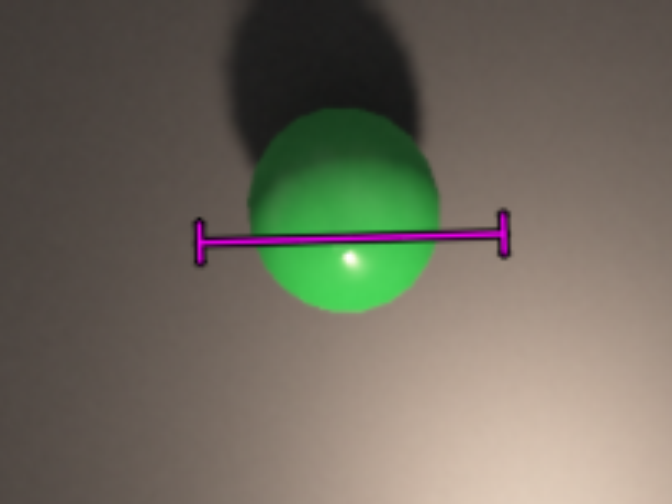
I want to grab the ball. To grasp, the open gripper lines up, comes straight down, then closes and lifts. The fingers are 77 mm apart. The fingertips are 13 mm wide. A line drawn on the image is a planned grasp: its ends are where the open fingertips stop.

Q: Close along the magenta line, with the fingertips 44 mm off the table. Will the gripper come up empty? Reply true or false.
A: true
